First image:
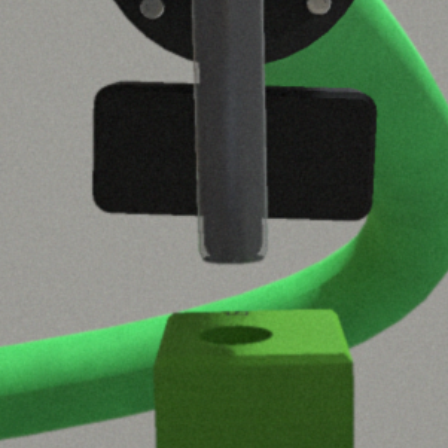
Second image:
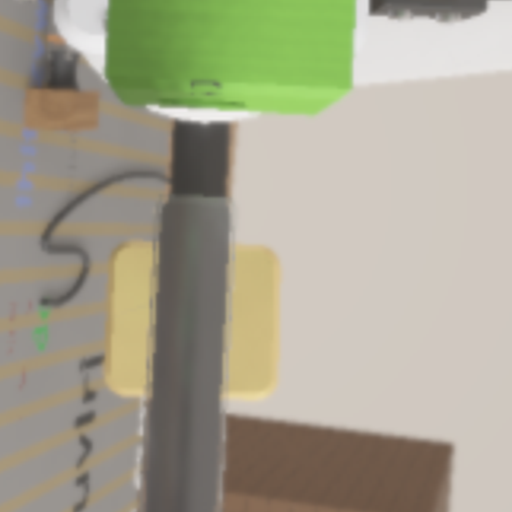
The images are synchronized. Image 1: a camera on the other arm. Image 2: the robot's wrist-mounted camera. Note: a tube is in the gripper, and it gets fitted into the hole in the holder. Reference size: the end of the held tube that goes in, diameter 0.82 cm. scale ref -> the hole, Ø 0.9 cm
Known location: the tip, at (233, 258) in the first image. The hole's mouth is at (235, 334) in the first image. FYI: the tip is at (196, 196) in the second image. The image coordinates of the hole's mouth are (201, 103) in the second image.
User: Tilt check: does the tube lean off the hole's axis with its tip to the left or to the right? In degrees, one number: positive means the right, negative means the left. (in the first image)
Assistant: 0.0
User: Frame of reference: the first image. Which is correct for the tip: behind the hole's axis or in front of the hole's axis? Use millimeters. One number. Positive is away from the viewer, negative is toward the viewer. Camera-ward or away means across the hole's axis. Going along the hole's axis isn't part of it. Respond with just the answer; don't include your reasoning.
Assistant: 0.0
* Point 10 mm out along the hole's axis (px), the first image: (233, 252)
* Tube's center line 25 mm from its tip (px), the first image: (228, 46)
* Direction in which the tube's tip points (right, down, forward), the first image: [0.02, 0.99, 0.13]
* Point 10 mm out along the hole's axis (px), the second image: (196, 202)
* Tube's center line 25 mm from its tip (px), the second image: (183, 446)
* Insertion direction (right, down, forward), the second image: [0.05, -1.00, 0.01]
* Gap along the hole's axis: 9.3 mm
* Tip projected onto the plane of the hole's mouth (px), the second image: (201, 103)
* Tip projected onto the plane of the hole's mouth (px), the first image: (235, 334)
